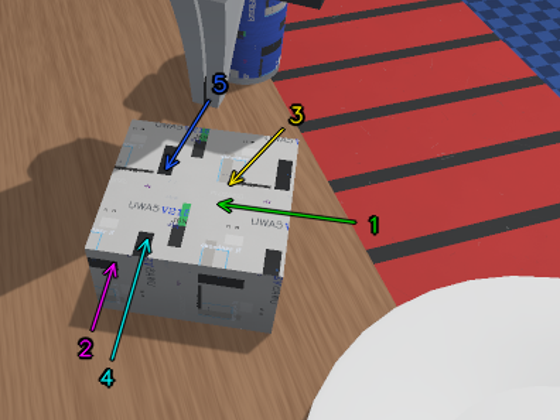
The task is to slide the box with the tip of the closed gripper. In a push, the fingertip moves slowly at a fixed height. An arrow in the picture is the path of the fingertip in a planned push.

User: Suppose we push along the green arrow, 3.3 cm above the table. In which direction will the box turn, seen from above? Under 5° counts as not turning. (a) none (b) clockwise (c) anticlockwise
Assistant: c
